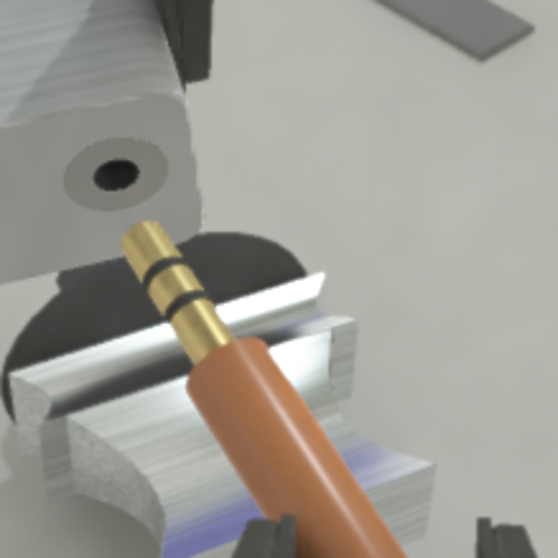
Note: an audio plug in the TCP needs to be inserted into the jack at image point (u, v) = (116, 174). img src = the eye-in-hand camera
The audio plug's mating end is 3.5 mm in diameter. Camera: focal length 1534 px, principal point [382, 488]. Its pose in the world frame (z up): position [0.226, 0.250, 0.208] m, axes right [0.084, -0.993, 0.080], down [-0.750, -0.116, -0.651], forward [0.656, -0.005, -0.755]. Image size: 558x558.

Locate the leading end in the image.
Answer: [138, 233]
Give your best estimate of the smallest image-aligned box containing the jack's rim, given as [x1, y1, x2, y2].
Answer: [92, 158, 139, 190]
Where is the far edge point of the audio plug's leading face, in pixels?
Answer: [141, 243]
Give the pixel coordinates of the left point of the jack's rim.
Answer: [93, 180]
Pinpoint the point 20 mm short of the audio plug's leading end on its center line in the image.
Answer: [267, 432]
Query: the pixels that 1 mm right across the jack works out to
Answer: 12.3
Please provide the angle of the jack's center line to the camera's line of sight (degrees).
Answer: 49
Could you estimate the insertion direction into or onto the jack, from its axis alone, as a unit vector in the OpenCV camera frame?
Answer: [-0.29, -0.84, 0.45]
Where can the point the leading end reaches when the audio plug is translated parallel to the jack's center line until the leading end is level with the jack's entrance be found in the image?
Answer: [106, 118]
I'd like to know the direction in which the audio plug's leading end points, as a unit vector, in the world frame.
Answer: [0.79, 0.60, 0.16]
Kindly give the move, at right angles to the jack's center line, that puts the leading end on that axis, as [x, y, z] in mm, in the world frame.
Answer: [1.4, -0.2, -6.5]
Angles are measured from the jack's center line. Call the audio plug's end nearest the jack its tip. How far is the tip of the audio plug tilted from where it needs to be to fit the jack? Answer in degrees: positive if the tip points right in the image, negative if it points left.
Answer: -14°
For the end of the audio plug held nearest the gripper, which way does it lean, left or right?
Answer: right
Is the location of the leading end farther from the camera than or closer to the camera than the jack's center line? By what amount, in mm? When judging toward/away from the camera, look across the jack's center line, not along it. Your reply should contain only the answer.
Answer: 6.7 mm closer
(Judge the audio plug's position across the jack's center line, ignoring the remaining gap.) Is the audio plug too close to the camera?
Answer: Yes.
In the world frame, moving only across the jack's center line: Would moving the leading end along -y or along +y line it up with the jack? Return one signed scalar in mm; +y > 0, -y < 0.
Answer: -0.2
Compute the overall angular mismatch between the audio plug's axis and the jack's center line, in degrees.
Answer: 14
